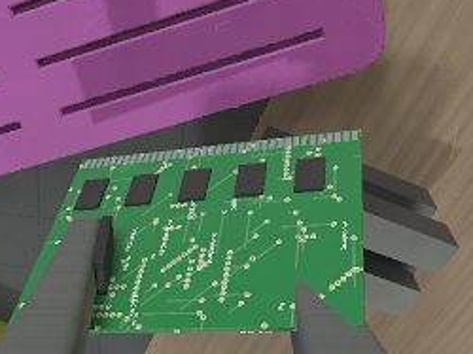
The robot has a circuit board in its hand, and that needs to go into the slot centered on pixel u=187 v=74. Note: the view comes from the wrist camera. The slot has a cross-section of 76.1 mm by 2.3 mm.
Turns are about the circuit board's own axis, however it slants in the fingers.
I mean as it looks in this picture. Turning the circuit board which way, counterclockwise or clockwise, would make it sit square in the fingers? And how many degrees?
Clockwise, 17°
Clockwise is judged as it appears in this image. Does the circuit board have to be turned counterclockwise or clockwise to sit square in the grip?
Clockwise
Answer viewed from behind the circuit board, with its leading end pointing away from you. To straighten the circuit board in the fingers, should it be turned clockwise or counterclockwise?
Clockwise
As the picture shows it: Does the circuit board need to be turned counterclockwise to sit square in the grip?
No
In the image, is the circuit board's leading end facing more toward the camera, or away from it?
Away
